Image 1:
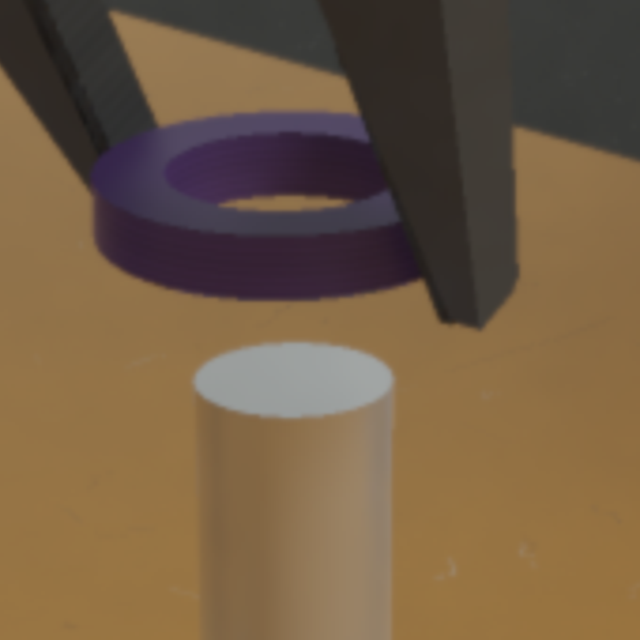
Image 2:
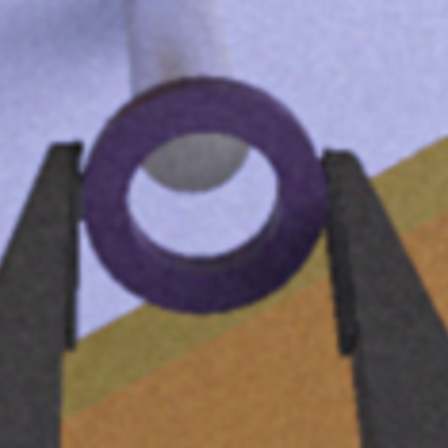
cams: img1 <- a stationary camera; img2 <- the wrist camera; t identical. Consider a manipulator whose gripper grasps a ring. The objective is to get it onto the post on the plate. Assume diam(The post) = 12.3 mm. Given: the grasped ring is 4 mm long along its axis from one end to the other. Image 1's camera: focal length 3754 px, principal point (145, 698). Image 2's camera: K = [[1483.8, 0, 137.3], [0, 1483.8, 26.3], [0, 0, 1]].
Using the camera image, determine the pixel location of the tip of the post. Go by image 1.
(293, 379)

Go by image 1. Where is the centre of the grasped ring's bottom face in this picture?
(285, 235)

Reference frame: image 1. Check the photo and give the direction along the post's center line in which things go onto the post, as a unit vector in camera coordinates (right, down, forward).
[0.03, 0.89, 0.45]

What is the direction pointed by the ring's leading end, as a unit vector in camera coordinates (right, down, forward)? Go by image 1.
[0.03, 0.89, 0.45]

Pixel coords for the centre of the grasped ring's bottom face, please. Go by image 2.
(201, 187)

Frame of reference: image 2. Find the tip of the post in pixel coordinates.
(192, 139)

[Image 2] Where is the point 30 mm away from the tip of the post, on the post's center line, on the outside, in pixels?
(214, 272)

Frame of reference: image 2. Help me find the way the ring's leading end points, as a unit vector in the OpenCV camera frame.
[-0.03, -0.30, 0.95]

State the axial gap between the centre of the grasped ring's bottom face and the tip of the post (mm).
9.7 mm

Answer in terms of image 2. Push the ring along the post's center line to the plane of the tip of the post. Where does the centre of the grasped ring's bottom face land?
(195, 149)

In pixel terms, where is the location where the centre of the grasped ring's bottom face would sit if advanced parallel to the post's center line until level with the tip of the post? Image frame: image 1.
(286, 385)

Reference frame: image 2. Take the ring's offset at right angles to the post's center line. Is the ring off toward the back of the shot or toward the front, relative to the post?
Toward the back

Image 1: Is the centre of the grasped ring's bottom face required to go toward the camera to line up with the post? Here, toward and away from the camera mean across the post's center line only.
No

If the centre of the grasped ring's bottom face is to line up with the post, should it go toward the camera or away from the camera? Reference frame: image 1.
Away
